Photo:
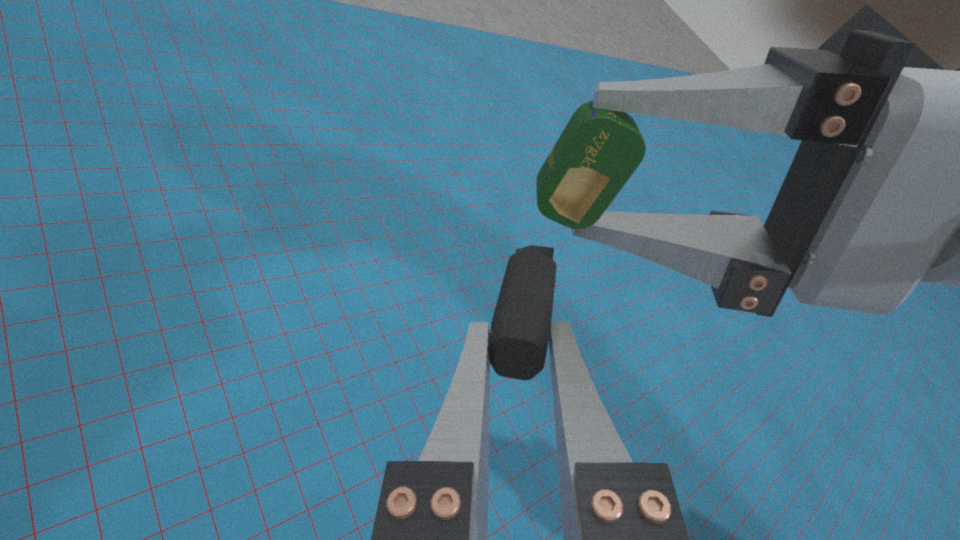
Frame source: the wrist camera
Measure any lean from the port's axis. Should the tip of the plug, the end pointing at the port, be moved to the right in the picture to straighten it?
No
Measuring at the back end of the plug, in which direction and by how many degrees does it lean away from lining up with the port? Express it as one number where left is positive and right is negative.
+5.2°
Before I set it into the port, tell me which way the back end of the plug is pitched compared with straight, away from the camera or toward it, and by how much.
Toward the camera by 5.8°
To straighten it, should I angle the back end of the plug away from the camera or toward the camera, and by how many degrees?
Away from the camera, 5.8 degrees
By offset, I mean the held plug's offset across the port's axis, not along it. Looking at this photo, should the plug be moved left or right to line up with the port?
It should be moved right.
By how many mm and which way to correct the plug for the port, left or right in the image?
17.3 mm right
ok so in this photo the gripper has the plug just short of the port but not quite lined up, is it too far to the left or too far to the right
too far to the left
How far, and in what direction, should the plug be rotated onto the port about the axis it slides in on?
22.3 degrees clockwise
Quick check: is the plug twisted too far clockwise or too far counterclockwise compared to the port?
counterclockwise
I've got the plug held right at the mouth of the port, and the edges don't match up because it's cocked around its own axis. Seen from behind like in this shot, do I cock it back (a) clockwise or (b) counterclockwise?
a
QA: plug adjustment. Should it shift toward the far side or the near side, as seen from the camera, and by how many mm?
Near side, 24.6 mm
